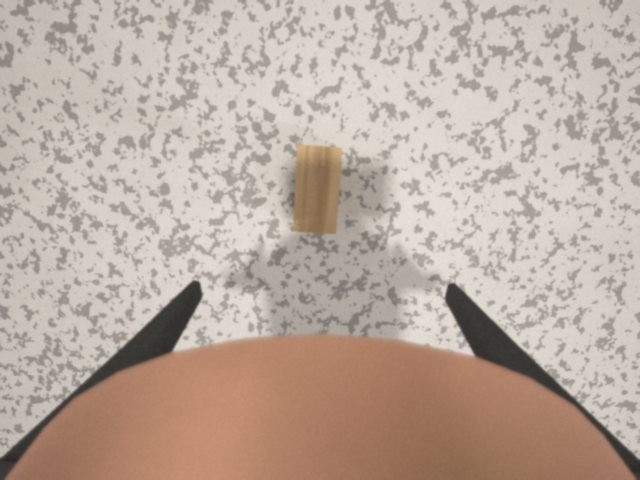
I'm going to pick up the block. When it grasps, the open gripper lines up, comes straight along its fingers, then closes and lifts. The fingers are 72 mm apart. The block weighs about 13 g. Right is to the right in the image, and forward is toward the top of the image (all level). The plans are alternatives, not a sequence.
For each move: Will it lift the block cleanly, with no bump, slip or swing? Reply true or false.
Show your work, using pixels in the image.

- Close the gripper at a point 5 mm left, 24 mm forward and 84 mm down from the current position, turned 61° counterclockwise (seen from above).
Open fingertips: [283, 246] and [349, 124]
Their height above the table: 12 mm
Way in: clear.
The fingers overlap it by 13 mm from their tips.
Width at the pads: 46 mm
Once gripped, the pads press on it head-on.
Weight: about 13 g
Center of mass: [317, 188]
The pads can hold that.
Answer: true

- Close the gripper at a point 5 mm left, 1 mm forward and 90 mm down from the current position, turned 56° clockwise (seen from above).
Open fingertips: [277, 174] and [349, 281]
Their height above the table: 6 mm
Way in: clear.
The fingers overlap it by 19 mm from their tips.
They meet a corner or a slope.
That's too steep for friction to hold.
Answer: false

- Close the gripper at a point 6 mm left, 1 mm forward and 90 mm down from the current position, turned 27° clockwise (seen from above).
Open fingertips: [254, 199] and [368, 258]
Their height above the table: 6 mm
Way in: clear.
The fingers overlap it by 18 mm from their tips.
They only catch its edge, so the first finger pushes it aside.
Answer: false
